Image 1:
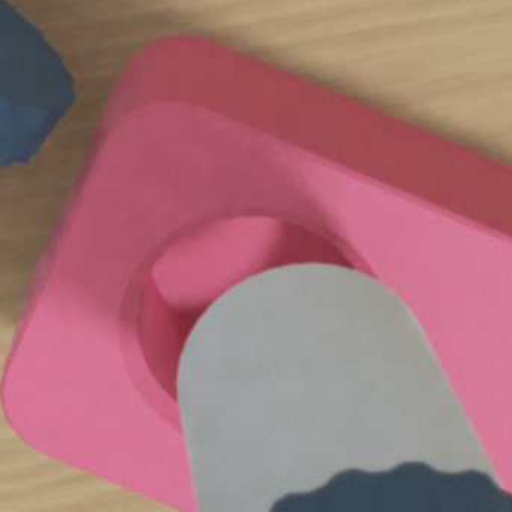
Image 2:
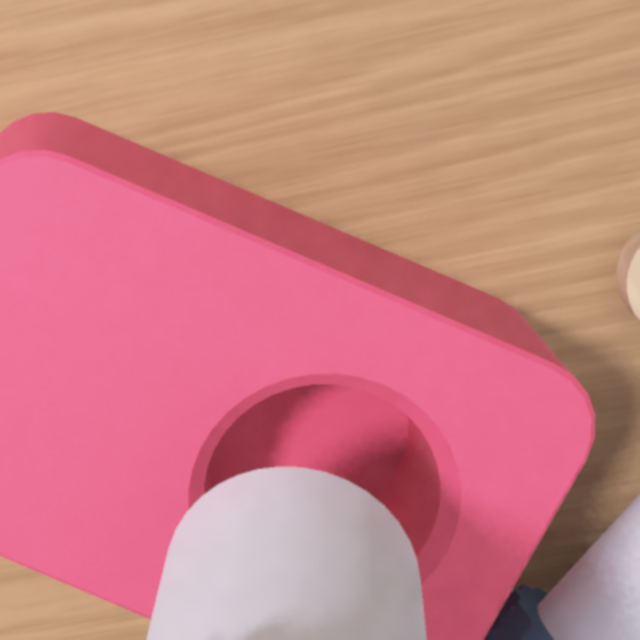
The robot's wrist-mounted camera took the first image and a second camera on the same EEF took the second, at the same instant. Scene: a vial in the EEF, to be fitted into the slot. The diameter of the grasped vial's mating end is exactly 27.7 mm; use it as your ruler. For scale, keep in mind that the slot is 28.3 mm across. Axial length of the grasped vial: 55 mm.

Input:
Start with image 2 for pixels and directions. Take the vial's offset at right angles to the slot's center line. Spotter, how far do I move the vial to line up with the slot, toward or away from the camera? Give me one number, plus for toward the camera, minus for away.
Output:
+1.3 mm
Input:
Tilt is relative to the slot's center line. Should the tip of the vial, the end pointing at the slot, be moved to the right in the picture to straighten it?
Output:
No
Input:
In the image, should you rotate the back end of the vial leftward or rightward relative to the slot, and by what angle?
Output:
Rightward, 7°
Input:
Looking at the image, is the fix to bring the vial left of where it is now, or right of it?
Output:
The fix is to bring it right.
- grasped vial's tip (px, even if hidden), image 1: [303, 377]
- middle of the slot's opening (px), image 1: [254, 333]
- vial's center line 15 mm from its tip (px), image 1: [326, 448]
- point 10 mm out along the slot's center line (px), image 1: [253, 373]
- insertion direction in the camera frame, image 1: [0.09, -0.29, 0.95]
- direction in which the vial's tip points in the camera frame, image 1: [-0.04, -0.29, 0.96]
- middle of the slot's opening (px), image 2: [323, 500]
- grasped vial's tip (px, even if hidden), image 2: [291, 579]
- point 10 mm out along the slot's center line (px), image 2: [334, 535]
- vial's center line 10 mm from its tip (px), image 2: [288, 621]
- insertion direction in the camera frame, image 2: [0.09, -0.26, 0.96]
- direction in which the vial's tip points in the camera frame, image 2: [0.22, -0.26, 0.94]
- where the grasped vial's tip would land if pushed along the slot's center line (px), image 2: [277, 521]
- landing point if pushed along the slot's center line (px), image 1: [299, 313]
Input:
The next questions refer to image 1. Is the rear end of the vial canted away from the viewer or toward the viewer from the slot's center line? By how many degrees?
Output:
0°
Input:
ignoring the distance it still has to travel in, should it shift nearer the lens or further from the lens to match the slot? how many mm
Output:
further from the lens, 2.6 mm
